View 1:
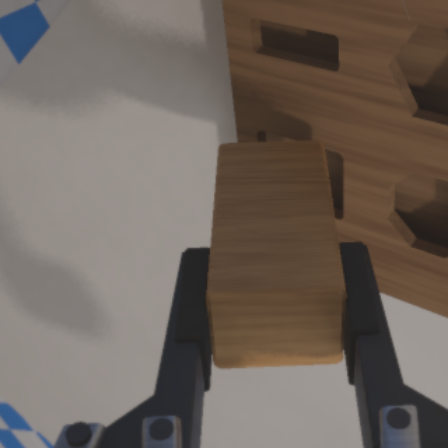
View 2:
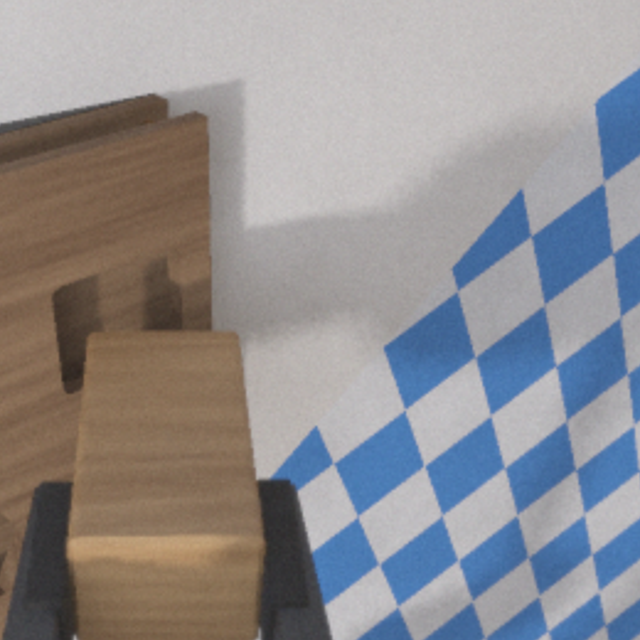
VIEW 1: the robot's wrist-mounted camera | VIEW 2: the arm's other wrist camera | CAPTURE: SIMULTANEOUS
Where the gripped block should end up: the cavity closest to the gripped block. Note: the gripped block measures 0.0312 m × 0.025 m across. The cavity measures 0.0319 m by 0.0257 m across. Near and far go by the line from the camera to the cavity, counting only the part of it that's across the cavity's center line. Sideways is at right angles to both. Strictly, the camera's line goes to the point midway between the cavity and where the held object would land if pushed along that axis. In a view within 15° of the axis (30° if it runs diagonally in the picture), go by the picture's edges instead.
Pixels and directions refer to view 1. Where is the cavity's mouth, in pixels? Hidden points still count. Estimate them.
x=300, y=175
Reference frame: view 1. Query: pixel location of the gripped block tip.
x=272, y=175
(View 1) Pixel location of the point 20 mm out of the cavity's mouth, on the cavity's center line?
x=265, y=208
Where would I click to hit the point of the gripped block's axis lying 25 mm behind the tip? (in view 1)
x=274, y=226
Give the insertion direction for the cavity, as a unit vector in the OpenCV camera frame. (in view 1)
[0.53, -0.53, 0.66]
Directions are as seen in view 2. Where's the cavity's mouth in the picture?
x=121, y=321
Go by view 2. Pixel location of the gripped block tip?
x=164, y=380
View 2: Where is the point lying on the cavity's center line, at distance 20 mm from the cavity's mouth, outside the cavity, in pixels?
x=175, y=358
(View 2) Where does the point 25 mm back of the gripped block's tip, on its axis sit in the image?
x=165, y=450
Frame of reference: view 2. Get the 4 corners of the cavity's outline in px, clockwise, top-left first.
x=50, y=289, x=179, y=245, x=183, y=349, x=64, y=397
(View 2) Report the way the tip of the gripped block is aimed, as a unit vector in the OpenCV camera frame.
[-0.02, -0.62, 0.78]
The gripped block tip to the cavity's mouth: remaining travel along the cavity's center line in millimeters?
14 mm
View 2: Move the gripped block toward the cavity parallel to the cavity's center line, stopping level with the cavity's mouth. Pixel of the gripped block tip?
x=127, y=353
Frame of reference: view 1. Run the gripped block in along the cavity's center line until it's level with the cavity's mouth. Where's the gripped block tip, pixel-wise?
x=297, y=153
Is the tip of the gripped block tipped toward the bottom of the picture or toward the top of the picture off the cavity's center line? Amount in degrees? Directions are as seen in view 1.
25 degrees up
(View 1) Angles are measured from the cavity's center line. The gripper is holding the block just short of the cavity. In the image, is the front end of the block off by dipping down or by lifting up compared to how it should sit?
up
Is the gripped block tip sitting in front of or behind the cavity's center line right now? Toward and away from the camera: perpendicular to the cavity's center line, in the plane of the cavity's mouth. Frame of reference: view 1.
In front
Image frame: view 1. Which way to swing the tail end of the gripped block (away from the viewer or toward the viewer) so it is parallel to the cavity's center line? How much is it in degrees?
25 degrees away
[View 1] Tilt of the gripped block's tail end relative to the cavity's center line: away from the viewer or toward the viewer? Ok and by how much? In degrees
25 degrees toward
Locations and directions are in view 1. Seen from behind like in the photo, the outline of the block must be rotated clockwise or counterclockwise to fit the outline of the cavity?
counterclockwise
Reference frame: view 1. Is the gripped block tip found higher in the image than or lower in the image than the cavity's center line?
Higher
